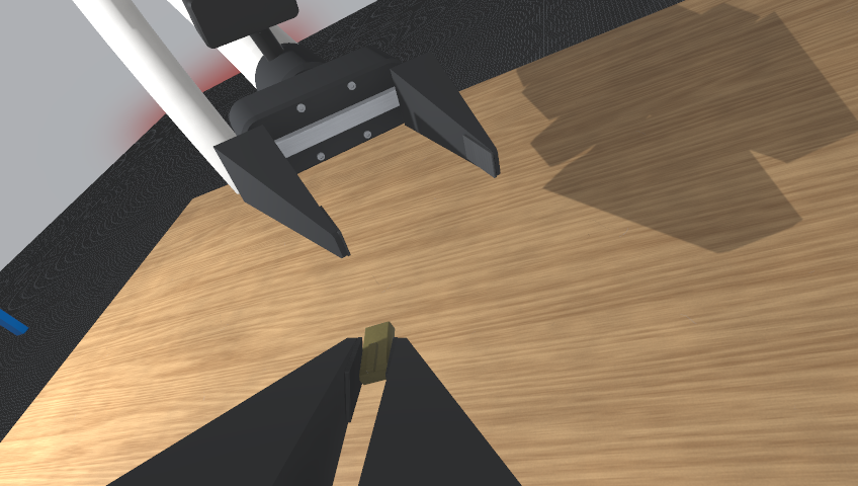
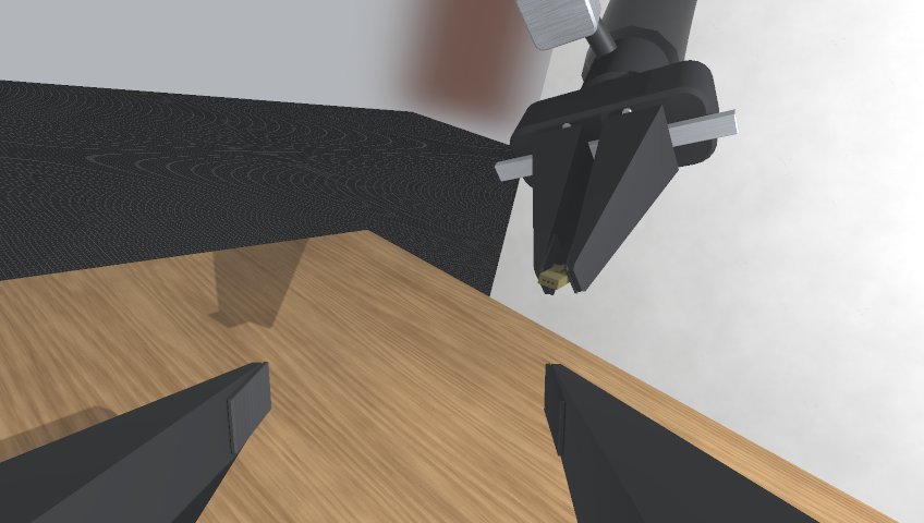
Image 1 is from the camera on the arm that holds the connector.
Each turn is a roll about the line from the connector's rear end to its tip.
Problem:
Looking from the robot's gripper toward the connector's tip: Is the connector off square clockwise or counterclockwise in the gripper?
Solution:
counterclockwise
